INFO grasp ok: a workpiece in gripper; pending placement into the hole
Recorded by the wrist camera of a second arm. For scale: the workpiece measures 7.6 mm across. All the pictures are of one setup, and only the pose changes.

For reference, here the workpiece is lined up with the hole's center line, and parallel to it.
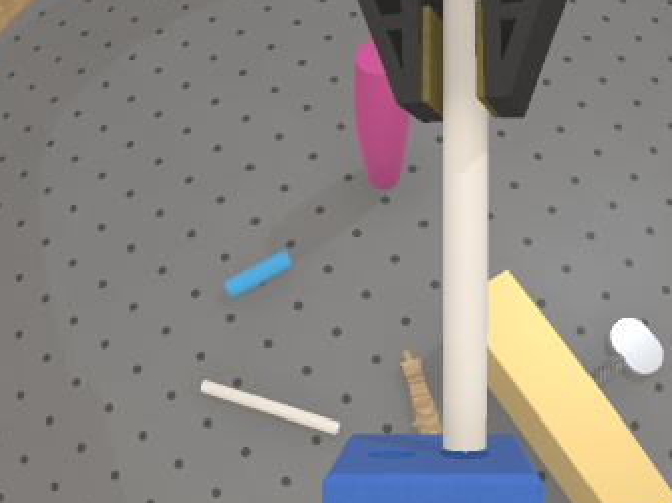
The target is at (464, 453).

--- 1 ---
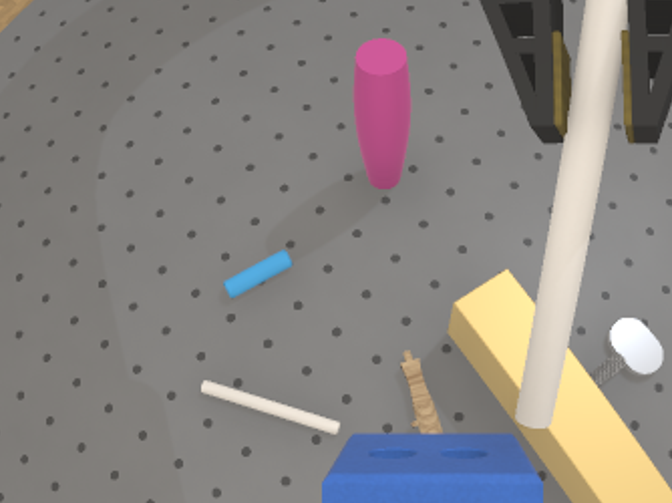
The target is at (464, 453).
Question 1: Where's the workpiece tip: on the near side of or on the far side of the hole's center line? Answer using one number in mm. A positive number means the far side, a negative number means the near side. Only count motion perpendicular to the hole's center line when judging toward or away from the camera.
23.8

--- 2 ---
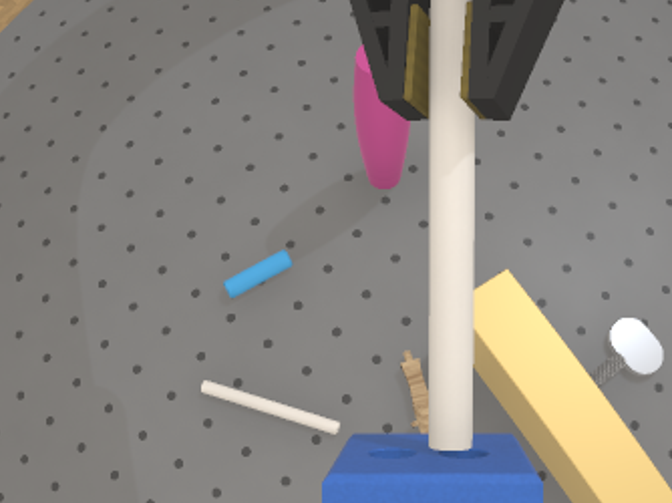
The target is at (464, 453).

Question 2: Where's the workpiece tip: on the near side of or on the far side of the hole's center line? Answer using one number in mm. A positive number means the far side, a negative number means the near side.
0.3

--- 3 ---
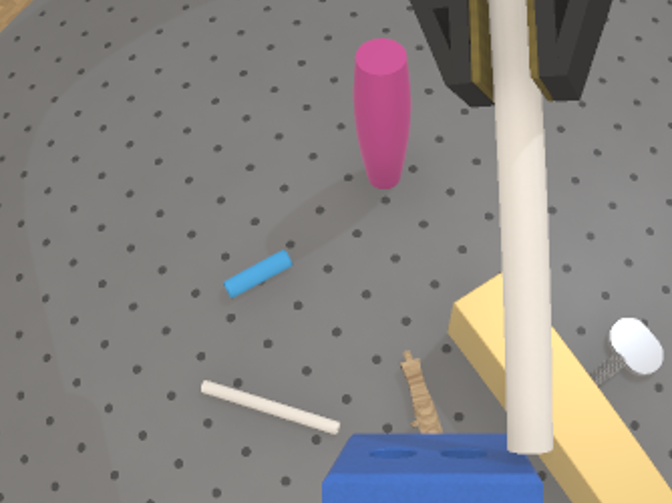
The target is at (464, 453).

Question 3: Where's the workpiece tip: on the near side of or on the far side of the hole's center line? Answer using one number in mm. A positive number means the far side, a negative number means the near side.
-5.7

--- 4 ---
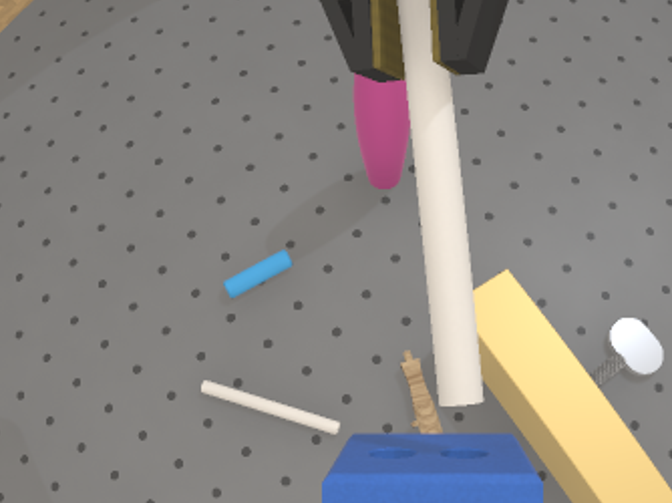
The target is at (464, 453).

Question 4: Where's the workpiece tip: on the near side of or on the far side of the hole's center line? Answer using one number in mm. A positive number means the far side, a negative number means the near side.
-1.8

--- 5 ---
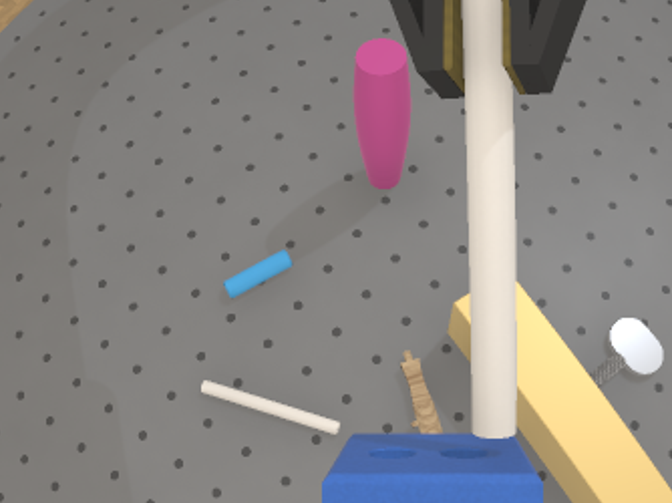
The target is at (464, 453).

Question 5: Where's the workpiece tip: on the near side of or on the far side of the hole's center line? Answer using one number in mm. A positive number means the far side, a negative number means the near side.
-1.5

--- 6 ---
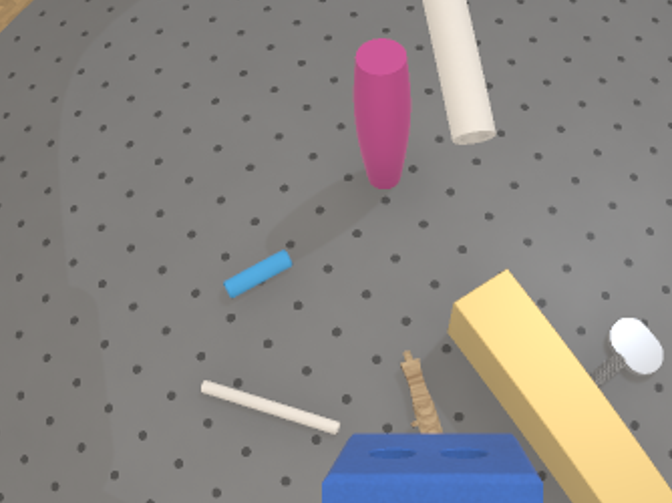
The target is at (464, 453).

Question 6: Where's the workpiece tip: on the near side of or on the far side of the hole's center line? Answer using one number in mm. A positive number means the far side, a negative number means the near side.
1.1
